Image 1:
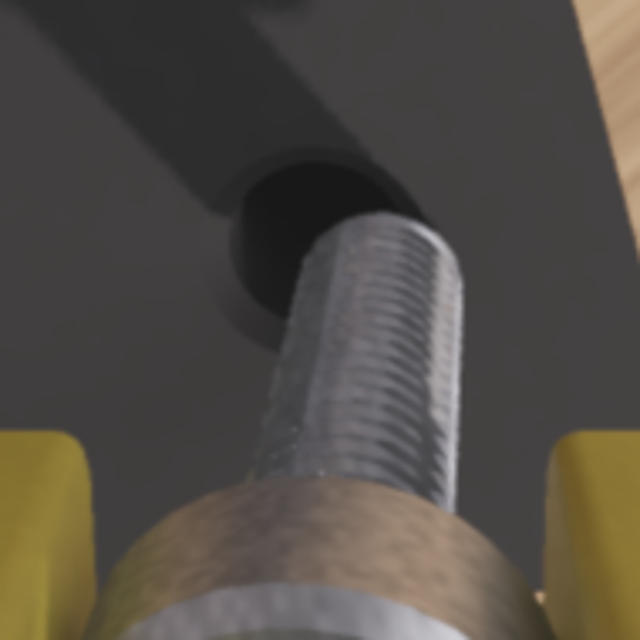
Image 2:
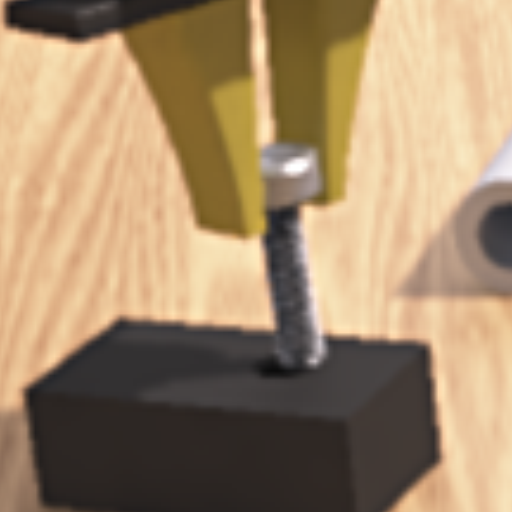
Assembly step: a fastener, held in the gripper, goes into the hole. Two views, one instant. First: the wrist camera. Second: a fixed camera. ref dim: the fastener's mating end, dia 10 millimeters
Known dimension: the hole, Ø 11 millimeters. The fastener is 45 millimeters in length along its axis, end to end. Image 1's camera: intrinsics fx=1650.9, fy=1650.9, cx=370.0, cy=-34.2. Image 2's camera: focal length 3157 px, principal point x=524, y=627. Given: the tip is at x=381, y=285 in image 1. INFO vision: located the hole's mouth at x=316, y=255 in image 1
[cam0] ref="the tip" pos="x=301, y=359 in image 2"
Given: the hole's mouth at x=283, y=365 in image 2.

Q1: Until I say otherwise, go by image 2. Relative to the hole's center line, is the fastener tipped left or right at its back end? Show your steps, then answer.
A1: Tip at x=301, y=359
30 mm back along its center line: x=280, y=226
If it were straight, that would be at x=286, y=225
The difference has a component of 5.9 px left
At about 4.78 px/mm, that's 5.9 / 4.78 = 1.2 mm
Its back end leans asin(1.2 / 30) = 2° that way, so its tip points right
So: left

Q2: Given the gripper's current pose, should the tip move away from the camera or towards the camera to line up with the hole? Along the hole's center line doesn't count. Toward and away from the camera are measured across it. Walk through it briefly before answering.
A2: Image 2: tip at x=301, y=359, hole at x=283, y=365
Image 1: tip at x=381, y=285, hole at x=316, y=255
Let g be the gap along the axis, d the offset away from image 2's camera, and s the offset to the right in image 2
s ≈ 4.0 mm
In image 2 it looks 0.9 mm out along the axis: 0.93 g + 0.36 d = 0.9
In image 1 it looks 1.2 mm out along the axis: 0.43 g - 0.72 d + 0.55 s = 1.2
Solving: g = 0.3 mm, d = 1.6 mm
So: towards

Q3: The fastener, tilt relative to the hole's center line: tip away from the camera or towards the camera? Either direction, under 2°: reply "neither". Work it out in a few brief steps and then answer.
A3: If it were straight, the fastener would be seen about 69° from end-on
It's seen about 68° from end-on
Its back end leans 69 - 68 = 1° towards the camera, so its tip points away from the camera
So: neither

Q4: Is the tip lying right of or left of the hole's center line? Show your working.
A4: Tip at x=301, y=359, hole at x=283, y=365
Gap along the axis ≈ 0.3 mm
Pushed straight in, it lands at x=302, y=360
Its miss has a component of 19.0 px right
Scale that way ≈ 4.69 px/mm
Offset = 19.0 / 4.69 = 4.1 mm
So: right
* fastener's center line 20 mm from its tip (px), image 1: x=355, y=458
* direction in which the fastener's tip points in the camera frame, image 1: [0.07, -0.24, 0.97]
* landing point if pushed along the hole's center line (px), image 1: x=381, y=283
